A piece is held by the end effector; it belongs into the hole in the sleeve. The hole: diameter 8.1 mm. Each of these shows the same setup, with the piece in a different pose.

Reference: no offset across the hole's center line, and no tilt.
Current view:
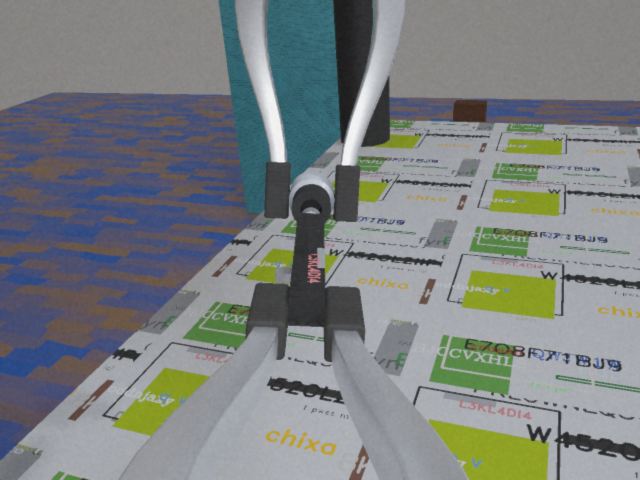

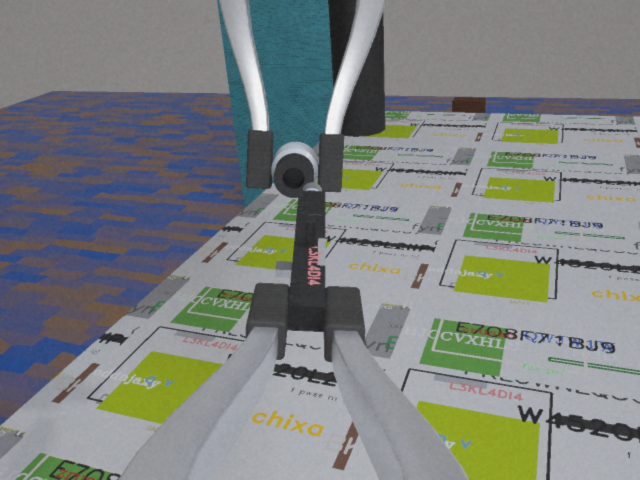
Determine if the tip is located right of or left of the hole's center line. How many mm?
7.2 mm right
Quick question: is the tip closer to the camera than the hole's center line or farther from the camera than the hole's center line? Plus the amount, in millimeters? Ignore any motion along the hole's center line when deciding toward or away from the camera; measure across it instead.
1.8 mm farther
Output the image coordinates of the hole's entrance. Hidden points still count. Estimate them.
(293, 178)
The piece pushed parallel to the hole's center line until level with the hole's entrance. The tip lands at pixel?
(312, 185)

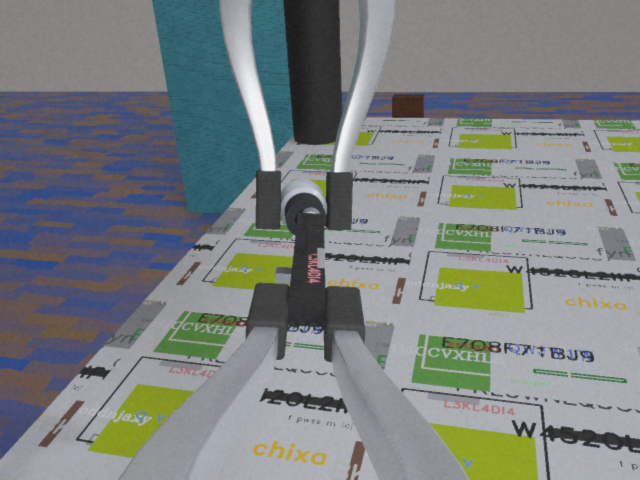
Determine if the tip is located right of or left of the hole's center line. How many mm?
2.0 mm right
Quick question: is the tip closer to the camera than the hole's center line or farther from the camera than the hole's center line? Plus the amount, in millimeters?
0.7 mm closer
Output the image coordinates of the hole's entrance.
(306, 219)
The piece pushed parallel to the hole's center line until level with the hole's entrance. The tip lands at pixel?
(310, 216)

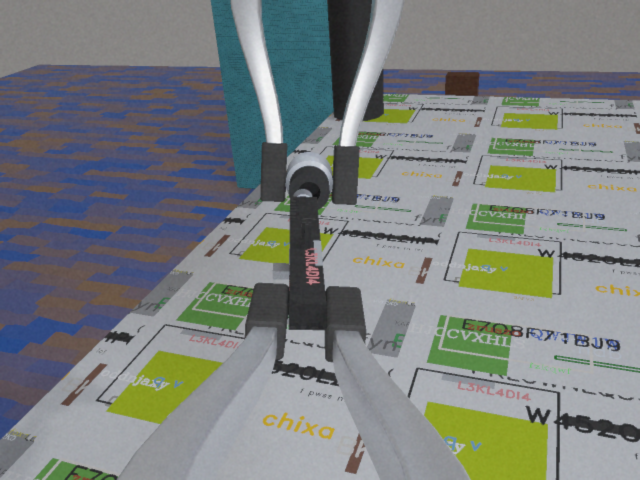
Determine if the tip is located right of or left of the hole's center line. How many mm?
2.3 mm left
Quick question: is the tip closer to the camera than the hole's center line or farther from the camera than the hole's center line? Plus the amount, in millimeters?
1.0 mm farther
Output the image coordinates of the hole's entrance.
(309, 192)
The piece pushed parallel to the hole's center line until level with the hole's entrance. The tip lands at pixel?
(302, 194)

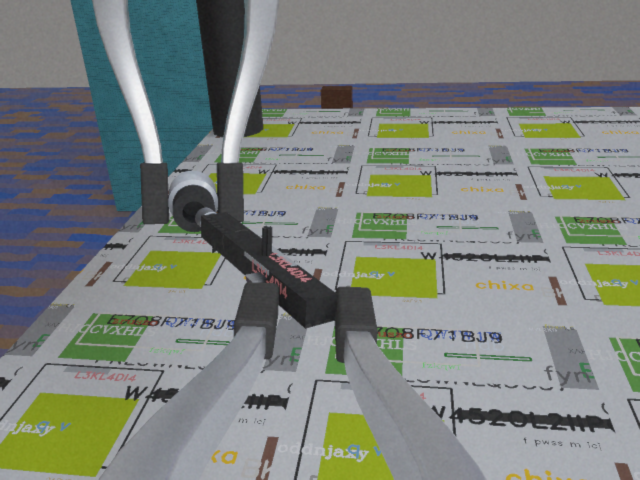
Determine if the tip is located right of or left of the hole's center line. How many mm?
3.4 mm right
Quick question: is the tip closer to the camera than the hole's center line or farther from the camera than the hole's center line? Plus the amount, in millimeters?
0.6 mm farther
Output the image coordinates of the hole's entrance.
(194, 212)
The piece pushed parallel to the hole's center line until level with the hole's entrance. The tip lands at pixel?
(203, 213)

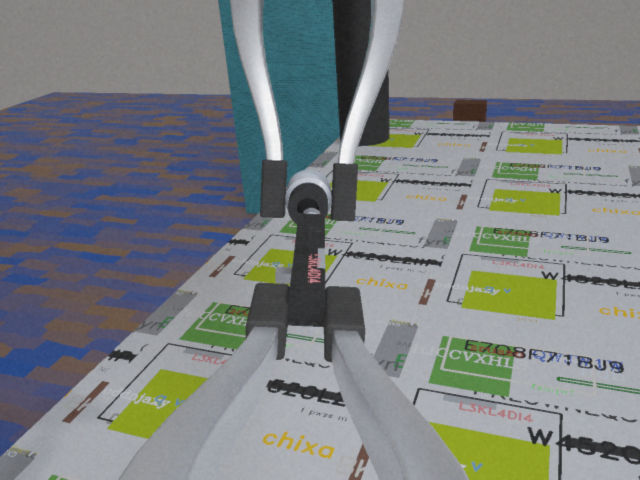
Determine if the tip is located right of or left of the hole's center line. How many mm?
1.5 mm right
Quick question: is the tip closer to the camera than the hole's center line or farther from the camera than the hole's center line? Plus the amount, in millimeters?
1.9 mm farther
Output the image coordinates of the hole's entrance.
(307, 208)
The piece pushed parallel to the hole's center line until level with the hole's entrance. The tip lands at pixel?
(311, 213)

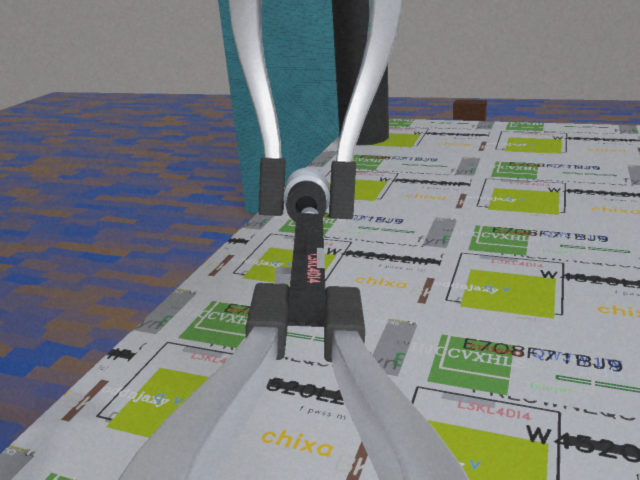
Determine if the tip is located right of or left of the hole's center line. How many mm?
1.5 mm right
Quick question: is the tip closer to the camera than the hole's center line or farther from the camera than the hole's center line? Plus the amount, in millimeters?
2.4 mm farther
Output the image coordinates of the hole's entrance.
(306, 206)
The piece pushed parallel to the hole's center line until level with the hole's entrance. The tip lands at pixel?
(309, 212)

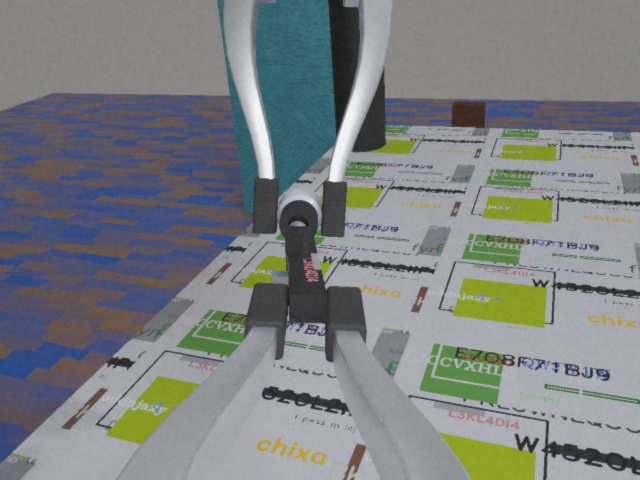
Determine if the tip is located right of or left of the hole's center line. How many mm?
0.3 mm left
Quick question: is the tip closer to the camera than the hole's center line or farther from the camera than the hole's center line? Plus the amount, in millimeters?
1.4 mm closer
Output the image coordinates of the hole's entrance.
(298, 225)
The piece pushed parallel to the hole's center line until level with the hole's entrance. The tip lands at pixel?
(298, 221)
